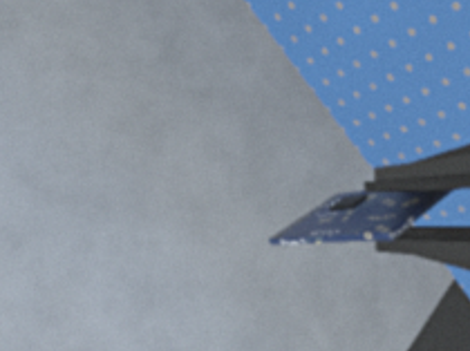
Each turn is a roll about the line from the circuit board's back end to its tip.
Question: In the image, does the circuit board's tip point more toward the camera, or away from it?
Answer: away
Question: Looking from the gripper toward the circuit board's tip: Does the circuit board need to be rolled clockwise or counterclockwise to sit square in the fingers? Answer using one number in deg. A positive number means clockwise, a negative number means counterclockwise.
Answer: 27
